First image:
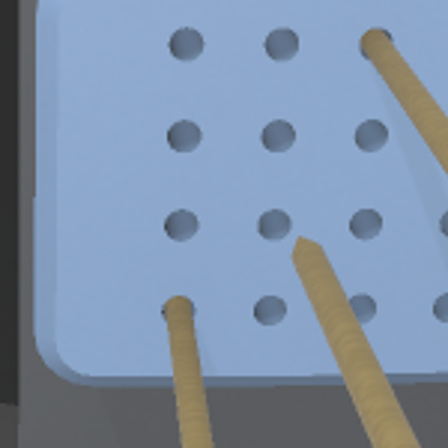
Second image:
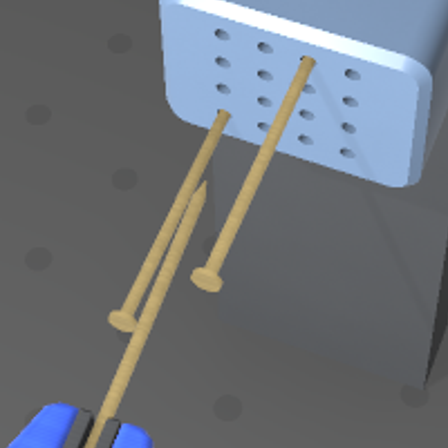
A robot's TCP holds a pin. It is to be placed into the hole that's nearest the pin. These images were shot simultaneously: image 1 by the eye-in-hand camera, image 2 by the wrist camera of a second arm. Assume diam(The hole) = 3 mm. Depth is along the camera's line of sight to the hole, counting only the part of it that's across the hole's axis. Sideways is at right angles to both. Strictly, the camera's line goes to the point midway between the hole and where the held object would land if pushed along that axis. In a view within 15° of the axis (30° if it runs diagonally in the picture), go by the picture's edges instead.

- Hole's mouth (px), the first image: (278, 136)
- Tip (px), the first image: (299, 238)
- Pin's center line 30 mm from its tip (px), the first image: (388, 430)
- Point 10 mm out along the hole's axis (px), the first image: (292, 173)
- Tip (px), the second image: (205, 181)
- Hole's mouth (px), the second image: (265, 75)
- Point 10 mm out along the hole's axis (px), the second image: (244, 118)
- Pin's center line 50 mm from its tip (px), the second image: (96, 437)
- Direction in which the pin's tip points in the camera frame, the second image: [0.32, -0.75, 0.57]
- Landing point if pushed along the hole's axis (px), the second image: (258, 73)
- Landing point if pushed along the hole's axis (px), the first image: (263, 136)

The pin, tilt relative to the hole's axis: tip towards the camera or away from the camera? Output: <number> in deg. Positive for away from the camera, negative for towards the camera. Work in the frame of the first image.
-1

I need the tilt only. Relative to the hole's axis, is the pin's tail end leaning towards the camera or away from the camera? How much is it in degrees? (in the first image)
Away, 1°

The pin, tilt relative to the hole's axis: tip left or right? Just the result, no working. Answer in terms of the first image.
Left

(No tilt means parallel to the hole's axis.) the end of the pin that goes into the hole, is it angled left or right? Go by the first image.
left

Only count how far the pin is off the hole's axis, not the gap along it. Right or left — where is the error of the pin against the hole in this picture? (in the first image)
Left

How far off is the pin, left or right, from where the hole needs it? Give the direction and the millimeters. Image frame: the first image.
1 mm left

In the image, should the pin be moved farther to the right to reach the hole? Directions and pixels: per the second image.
Yes
